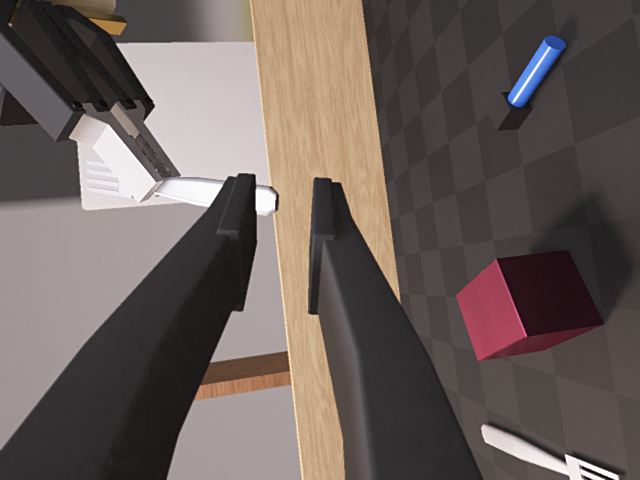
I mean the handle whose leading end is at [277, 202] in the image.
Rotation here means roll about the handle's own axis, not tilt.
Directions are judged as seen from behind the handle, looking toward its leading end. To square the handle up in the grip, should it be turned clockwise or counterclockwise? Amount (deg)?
10.6° clockwise
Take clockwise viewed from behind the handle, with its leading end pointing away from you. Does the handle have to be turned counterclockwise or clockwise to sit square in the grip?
clockwise
